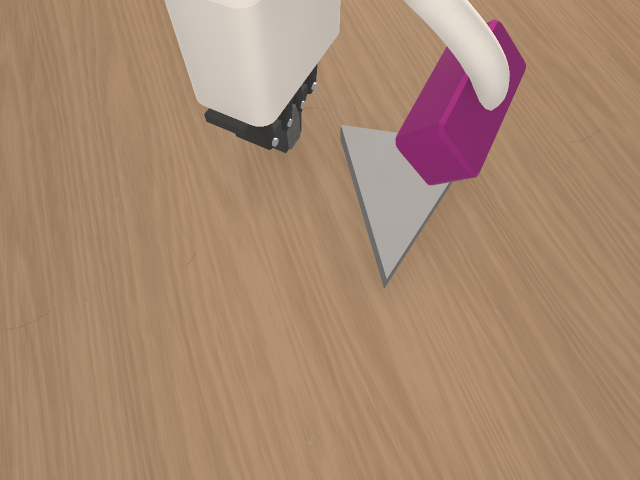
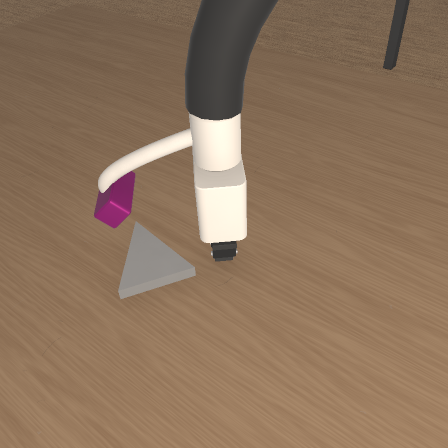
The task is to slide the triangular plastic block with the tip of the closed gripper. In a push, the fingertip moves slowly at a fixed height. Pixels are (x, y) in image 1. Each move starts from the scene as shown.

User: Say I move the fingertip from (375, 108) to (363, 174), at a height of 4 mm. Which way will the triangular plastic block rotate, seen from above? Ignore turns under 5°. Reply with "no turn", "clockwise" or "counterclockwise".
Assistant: counterclockwise

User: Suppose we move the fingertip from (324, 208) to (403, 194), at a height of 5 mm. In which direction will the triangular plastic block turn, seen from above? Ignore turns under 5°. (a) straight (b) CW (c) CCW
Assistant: c

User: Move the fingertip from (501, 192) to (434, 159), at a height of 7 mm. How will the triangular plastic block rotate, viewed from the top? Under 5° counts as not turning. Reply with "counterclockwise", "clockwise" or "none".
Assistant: counterclockwise

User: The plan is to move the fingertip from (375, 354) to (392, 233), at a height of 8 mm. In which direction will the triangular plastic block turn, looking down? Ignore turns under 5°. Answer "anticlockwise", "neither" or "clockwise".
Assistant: neither

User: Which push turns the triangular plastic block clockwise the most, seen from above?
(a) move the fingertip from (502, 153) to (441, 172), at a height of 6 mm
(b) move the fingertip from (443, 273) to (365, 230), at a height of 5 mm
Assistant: (b)
